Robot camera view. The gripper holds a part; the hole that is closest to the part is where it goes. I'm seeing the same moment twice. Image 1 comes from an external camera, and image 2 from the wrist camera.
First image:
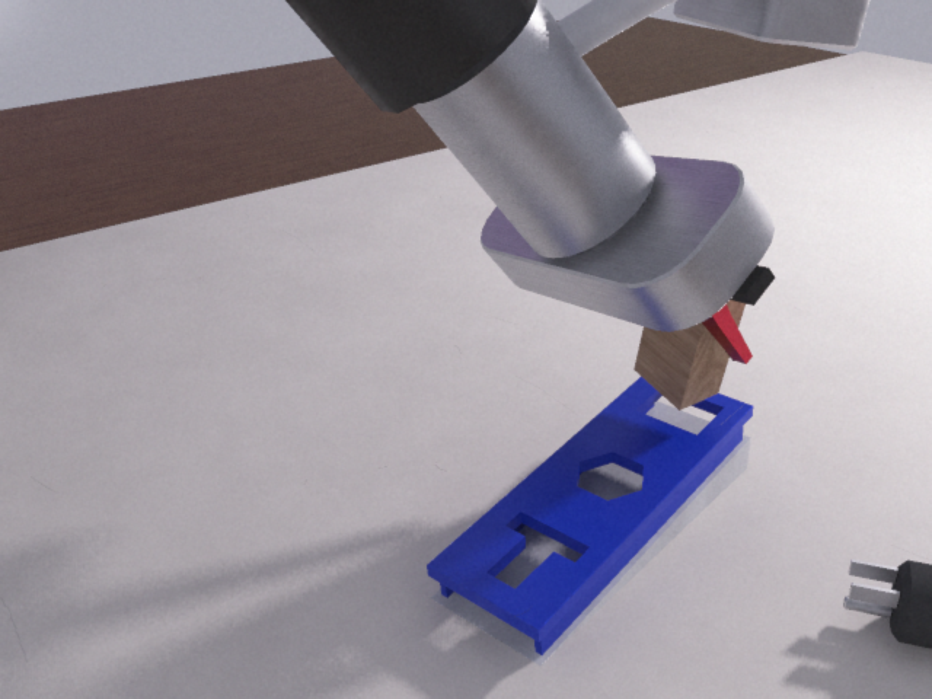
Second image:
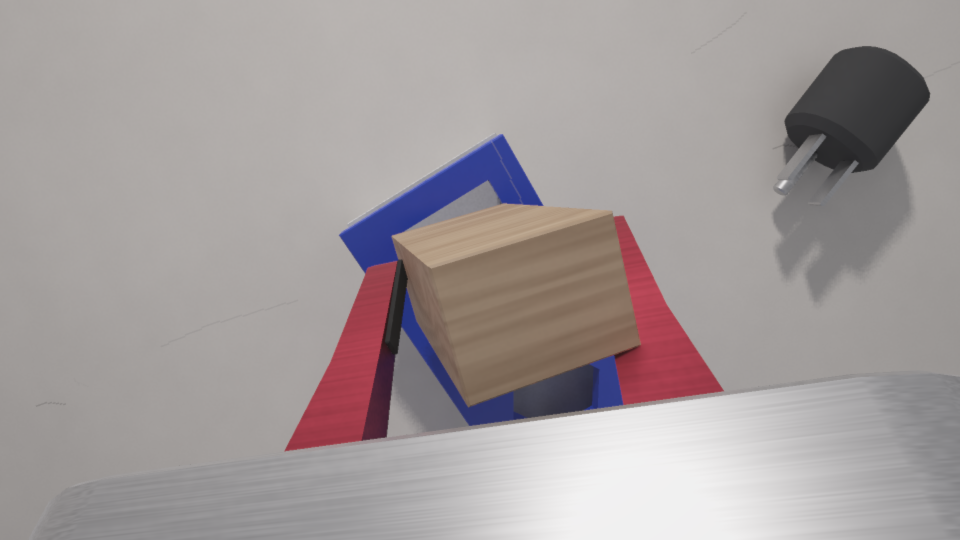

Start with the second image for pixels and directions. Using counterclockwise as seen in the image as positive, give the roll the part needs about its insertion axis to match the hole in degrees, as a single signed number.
17
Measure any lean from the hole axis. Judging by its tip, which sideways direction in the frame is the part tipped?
Left
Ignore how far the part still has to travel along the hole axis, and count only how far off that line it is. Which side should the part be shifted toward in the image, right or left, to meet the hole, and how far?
Right, 1.6 mm
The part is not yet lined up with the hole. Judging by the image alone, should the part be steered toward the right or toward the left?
Toward the right
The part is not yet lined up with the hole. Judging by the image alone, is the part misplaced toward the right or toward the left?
Toward the left
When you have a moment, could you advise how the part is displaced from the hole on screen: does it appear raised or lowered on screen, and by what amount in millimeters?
Lowered, 1.7 mm
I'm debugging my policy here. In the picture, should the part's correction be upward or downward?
Upward
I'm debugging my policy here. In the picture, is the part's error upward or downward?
Downward
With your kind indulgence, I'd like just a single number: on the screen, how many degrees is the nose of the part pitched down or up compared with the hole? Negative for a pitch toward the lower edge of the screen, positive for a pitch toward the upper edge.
-6°
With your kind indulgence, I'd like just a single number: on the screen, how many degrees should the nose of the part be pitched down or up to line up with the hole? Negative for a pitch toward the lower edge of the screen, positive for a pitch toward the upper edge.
+6°
